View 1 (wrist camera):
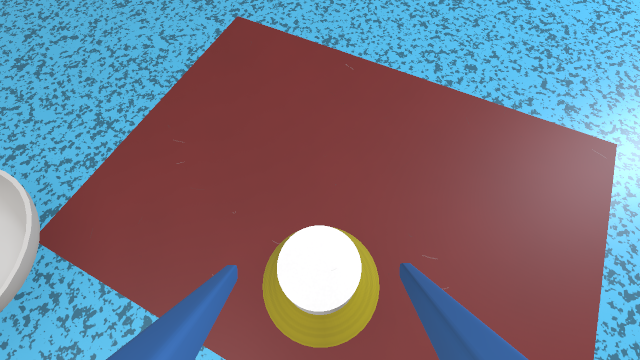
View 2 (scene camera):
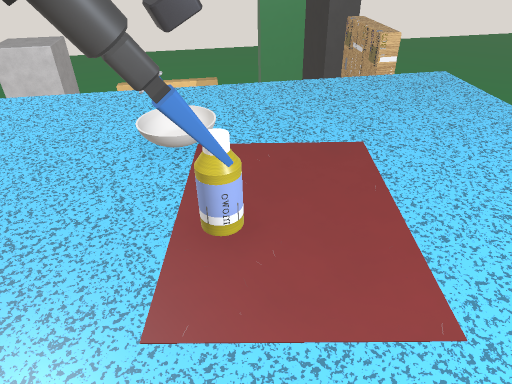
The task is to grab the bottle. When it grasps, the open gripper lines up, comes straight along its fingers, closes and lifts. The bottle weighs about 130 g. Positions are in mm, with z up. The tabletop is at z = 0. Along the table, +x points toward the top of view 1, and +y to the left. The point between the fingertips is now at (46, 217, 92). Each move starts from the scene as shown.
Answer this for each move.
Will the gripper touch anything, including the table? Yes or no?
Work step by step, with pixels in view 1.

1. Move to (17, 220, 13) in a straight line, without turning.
Path of the gripper's tip: (318, 270) to (315, 349)
Height above the table: 92 mm to 13 mm
Nothing is in the way.
Answer: No

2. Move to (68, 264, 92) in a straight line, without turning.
Path of the gripper's tip: (318, 270) to (205, 219)
Height above the table: 92 mm to 92 mm
After 19 mm, a finger hits the bottle at (357, 269).
Answer: Yes

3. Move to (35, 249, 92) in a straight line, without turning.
Path of the gripper's tip: (318, 270) to (231, 301)
Height above the table: 92 mm to 92 mm
After 18 mm, a finger hits the bottle at (357, 291).
Answer: Yes
